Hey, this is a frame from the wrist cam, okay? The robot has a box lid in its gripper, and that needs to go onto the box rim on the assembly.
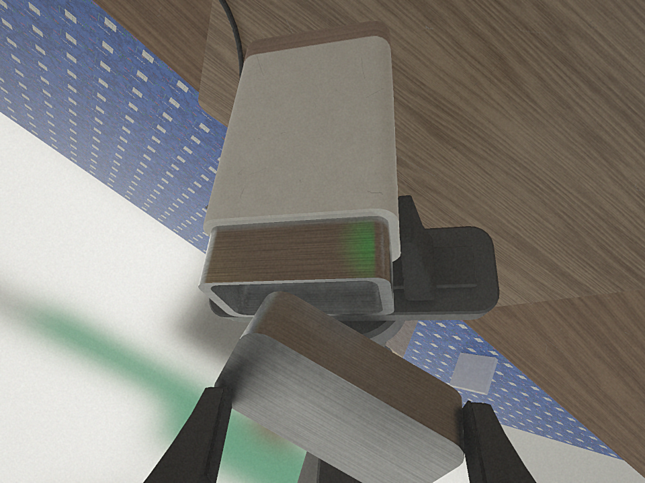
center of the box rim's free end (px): (298, 300)
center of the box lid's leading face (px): (345, 373)
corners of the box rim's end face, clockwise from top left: (192, 283), (389, 277), (394, 315), (231, 317)
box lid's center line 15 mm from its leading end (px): (331, 420)
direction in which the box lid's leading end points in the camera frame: [0.26, -0.49, 0.83]
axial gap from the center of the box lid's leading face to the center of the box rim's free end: 19.2 mm
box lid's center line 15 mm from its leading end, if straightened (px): (343, 433)
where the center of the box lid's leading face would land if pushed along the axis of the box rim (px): (347, 306)
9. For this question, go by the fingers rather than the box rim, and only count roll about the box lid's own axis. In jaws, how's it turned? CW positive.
+25°
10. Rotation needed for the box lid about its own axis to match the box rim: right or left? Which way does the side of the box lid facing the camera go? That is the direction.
left
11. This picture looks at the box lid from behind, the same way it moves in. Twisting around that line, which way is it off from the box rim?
Clockwise.
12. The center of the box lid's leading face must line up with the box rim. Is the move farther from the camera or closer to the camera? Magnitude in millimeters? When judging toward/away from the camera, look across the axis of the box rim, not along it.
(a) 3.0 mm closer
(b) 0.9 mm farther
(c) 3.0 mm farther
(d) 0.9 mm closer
a
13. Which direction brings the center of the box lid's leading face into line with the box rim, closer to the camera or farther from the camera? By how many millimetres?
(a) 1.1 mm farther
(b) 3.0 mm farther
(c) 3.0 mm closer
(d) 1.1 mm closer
c
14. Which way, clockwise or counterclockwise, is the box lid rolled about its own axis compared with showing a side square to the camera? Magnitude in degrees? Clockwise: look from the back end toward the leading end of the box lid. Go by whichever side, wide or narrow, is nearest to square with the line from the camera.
clockwise, 18°
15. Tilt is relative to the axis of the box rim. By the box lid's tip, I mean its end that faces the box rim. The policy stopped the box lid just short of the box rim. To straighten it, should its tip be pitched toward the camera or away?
Its tip should be pitched toward the camera.
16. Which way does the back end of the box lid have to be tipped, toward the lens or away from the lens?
Away from the lens
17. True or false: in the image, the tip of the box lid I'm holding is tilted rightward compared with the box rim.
True
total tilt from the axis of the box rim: 31°
